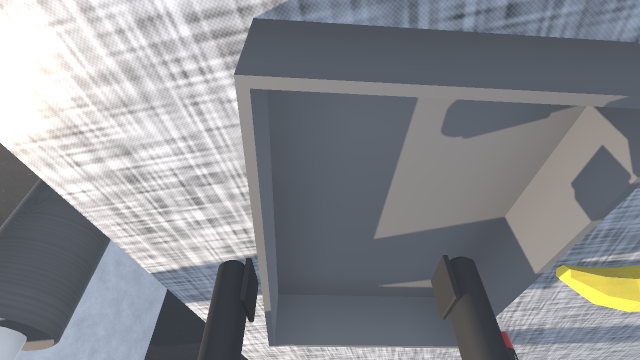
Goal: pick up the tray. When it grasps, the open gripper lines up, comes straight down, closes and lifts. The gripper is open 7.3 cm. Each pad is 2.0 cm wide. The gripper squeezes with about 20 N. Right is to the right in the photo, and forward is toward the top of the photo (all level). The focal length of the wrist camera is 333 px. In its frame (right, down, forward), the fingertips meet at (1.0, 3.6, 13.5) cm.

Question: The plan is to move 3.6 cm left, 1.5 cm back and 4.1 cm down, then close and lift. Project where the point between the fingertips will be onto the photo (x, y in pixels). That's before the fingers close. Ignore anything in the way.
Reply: (270, 212)

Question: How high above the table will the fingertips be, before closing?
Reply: 1.6 cm

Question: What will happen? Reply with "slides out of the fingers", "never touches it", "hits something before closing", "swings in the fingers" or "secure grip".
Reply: secure grip
